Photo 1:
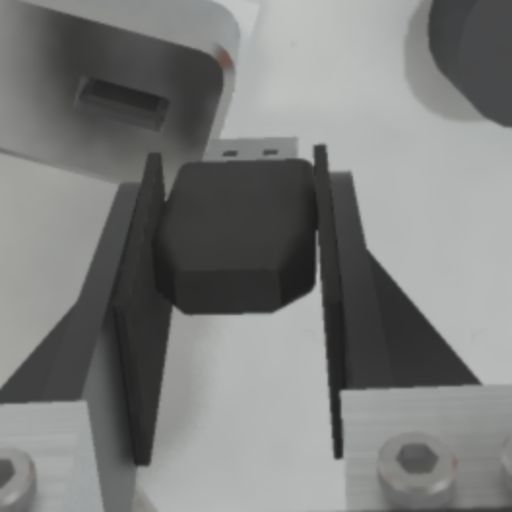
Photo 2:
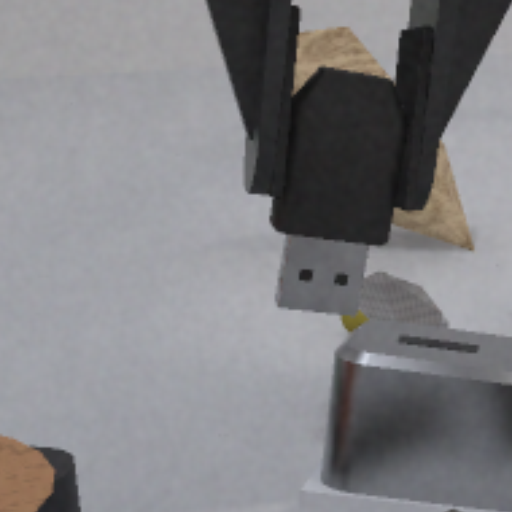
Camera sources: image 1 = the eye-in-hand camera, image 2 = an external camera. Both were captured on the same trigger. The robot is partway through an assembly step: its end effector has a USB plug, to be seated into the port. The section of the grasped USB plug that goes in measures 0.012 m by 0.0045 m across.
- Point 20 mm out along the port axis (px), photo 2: (453, 219)
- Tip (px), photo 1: (254, 153)
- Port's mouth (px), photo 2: (438, 344)
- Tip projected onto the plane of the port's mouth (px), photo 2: (313, 326)
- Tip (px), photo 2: (315, 308)
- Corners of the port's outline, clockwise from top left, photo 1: (81, 74), (170, 98), (161, 132), (72, 108)
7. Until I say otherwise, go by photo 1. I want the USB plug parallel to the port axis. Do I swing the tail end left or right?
Right
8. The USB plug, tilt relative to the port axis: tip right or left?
Right
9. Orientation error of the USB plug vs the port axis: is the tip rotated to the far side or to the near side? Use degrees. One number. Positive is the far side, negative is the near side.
0.4
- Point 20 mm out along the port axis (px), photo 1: (96, 162)
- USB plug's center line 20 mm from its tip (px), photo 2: (337, 184)
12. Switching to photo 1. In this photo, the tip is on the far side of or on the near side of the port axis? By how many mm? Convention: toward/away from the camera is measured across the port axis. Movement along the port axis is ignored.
1.8 mm to the far side
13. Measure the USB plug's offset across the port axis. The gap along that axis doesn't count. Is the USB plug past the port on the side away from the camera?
Yes
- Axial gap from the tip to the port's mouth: 2.8 mm
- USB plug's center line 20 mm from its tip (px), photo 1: (242, 216)
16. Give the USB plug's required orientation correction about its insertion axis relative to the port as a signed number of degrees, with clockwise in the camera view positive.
19.6°
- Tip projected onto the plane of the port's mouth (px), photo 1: (254, 145)
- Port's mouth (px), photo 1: (121, 103)
